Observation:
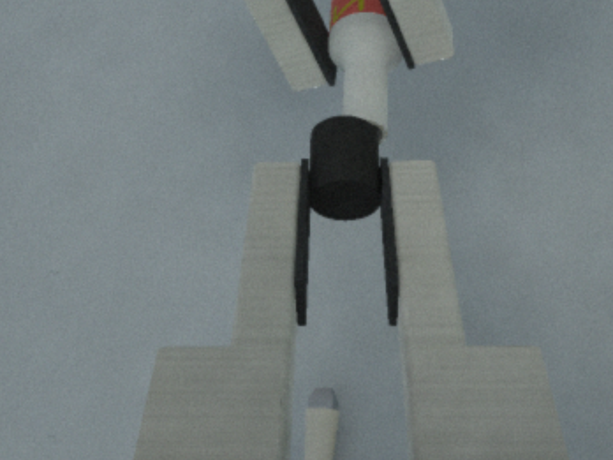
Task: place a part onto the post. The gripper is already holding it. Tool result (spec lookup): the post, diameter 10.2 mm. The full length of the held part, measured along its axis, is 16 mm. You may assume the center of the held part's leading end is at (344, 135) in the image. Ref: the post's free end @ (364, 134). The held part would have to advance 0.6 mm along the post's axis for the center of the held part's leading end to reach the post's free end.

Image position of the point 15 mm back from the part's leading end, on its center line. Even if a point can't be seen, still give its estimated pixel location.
(345, 195)
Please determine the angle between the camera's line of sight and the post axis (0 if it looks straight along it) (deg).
53°
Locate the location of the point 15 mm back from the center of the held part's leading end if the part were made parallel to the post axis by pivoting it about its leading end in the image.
(340, 195)
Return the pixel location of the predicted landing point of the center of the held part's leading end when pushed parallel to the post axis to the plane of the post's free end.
(344, 133)
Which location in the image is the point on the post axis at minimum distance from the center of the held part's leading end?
(364, 136)
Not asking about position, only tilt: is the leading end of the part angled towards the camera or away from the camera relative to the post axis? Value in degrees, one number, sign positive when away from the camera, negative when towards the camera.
0
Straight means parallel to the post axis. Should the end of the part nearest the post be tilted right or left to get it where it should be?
right
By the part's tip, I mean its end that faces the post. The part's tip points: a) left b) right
a
